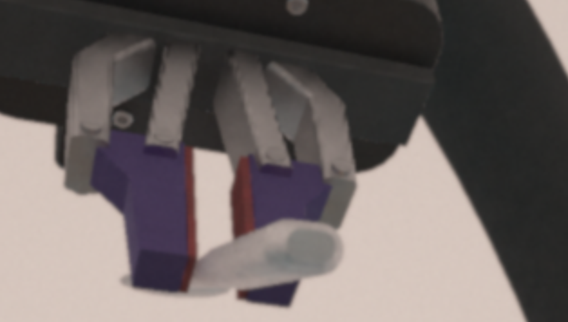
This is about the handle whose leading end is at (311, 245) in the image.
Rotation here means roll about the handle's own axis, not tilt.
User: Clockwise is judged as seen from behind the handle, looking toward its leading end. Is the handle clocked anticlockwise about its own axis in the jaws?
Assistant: No
